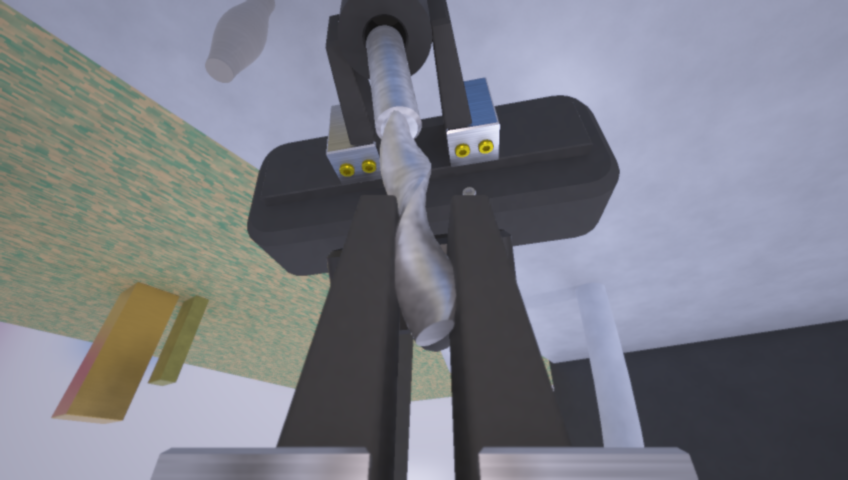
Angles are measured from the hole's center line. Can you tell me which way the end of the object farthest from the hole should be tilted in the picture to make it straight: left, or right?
Left
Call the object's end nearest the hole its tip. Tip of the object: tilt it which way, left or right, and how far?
5° to the right
